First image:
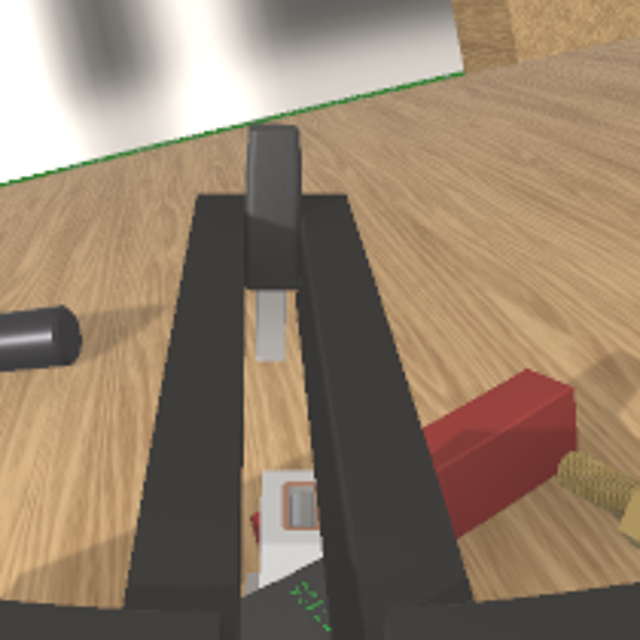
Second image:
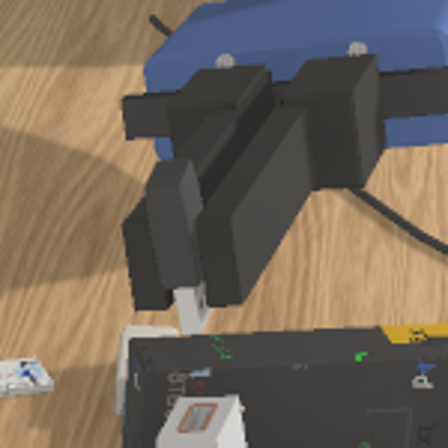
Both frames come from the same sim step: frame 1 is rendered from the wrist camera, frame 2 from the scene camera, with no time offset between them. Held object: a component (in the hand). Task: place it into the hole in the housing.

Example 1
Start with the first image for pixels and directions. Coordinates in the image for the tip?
(269, 348)
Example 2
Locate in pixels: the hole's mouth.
(301, 505)
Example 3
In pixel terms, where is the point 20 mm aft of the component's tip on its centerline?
(271, 230)
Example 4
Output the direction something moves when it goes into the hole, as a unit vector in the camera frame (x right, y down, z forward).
[-0.01, 0.97, 0.23]
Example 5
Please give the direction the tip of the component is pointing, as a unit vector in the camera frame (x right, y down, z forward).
[-0.01, 0.99, 0.14]
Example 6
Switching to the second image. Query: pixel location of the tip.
(197, 321)
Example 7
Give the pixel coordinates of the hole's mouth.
(197, 417)
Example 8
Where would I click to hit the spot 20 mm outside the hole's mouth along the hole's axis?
(183, 337)
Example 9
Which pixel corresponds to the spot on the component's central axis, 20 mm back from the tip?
(181, 240)
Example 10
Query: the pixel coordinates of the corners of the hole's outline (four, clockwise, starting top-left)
(193, 406), (214, 405), (201, 429), (180, 430)
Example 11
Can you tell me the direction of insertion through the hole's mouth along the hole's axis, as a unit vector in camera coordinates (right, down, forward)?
[0.22, 0.90, 0.37]
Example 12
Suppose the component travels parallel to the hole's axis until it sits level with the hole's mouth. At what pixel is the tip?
(216, 430)
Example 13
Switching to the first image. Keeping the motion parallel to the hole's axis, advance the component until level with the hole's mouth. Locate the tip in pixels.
(267, 483)
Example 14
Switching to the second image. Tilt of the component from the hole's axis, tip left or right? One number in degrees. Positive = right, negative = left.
2
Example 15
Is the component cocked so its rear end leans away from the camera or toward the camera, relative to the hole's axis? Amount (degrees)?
5° toward
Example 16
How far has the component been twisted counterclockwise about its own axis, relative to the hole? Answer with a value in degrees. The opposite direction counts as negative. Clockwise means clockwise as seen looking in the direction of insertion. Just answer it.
1
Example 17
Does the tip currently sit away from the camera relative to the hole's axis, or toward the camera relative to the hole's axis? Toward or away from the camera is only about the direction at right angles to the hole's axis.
Toward
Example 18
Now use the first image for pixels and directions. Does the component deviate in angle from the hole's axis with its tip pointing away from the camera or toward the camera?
Toward
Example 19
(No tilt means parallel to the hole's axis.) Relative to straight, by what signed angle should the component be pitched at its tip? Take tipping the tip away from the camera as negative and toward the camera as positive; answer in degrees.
-5°
